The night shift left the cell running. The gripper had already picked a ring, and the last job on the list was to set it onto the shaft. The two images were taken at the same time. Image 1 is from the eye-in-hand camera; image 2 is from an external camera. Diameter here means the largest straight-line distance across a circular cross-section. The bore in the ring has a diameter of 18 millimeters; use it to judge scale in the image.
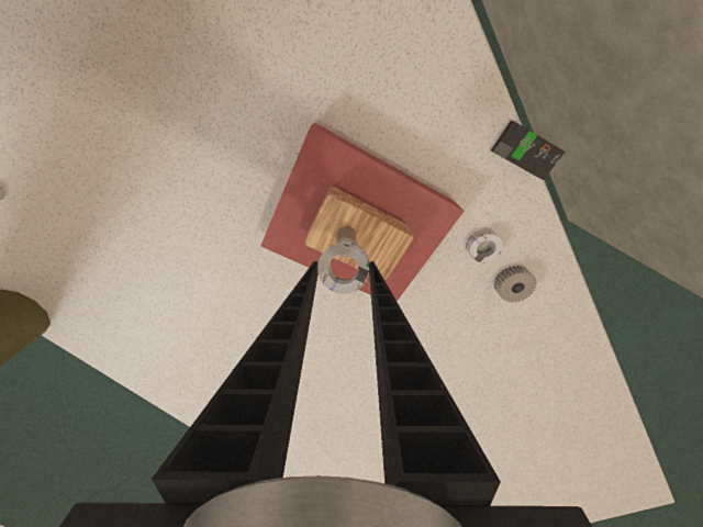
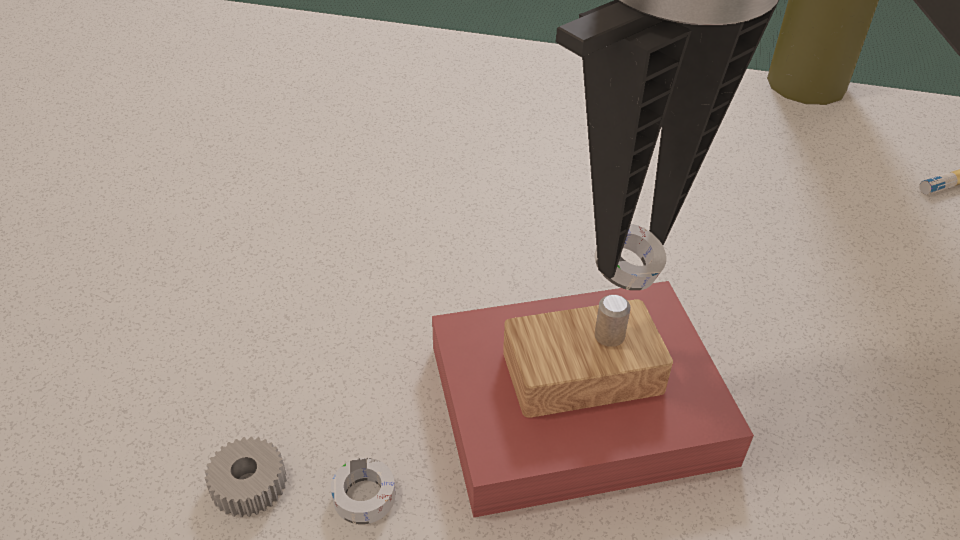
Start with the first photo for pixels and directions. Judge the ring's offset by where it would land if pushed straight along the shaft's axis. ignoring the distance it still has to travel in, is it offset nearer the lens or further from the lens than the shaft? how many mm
nearer the lens, 2.0 mm
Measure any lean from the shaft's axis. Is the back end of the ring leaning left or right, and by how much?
Left, 6°
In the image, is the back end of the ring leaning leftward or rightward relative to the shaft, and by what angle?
Leftward, 6°
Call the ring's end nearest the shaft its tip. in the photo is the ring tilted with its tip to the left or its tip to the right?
right
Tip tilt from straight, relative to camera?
16° away from the camera.
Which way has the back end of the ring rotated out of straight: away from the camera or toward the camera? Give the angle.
Toward the camera, 16°
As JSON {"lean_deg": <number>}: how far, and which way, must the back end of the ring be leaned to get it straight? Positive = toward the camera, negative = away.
{"lean_deg": -16}
